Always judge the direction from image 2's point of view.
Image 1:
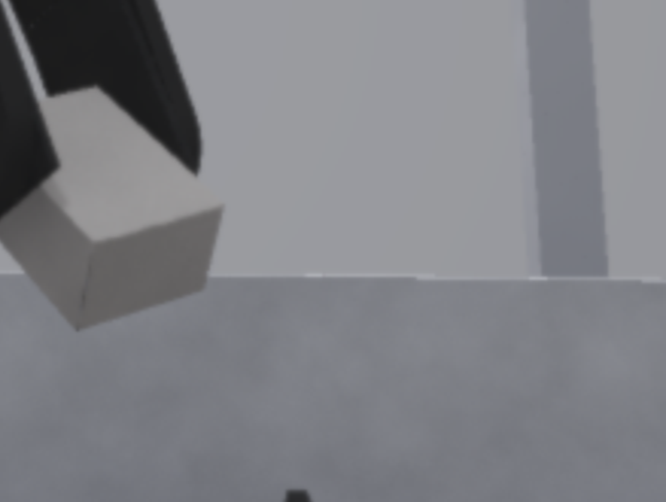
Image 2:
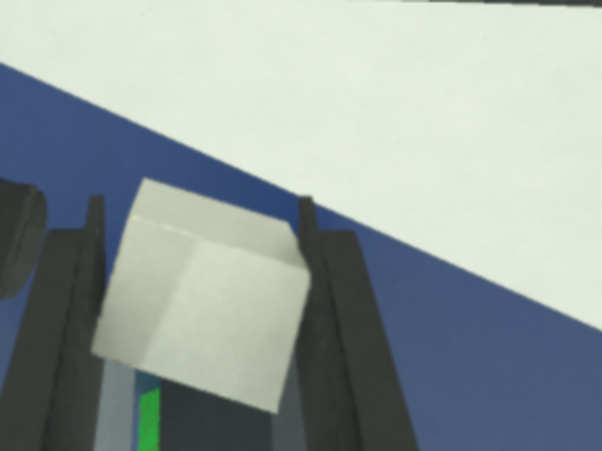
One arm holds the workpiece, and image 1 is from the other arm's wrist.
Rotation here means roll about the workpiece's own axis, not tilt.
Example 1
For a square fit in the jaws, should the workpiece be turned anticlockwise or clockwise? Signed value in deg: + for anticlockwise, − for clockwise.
16
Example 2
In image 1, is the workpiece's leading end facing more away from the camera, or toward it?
toward
